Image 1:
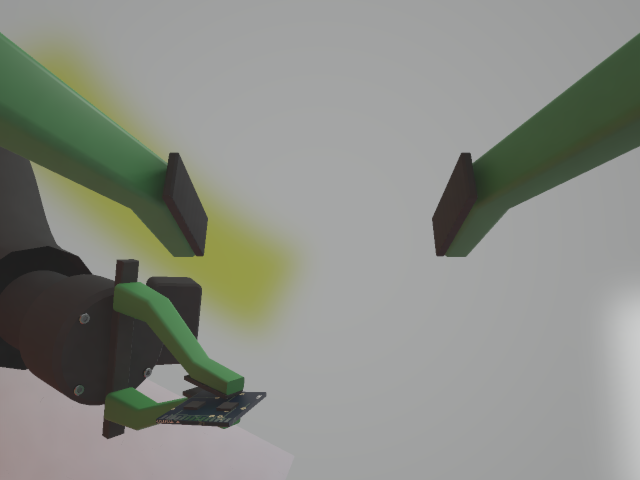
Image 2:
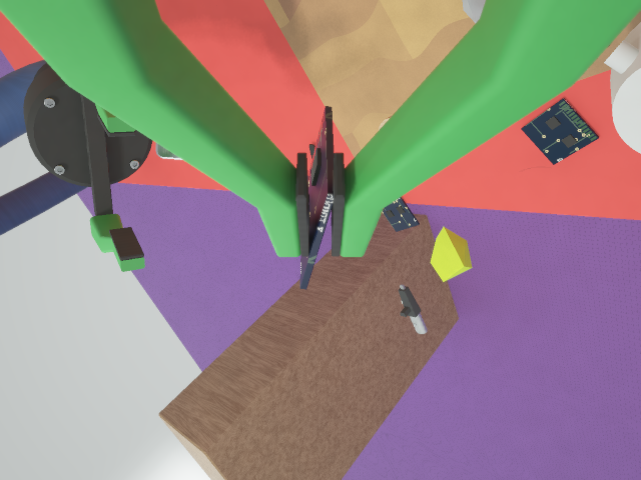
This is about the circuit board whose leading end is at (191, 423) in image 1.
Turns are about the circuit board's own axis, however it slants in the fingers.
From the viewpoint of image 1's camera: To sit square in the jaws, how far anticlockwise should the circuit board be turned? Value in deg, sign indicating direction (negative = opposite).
-12
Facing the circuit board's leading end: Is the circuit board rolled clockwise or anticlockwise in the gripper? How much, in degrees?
Anticlockwise, 12°
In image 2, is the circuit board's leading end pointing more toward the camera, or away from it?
Away
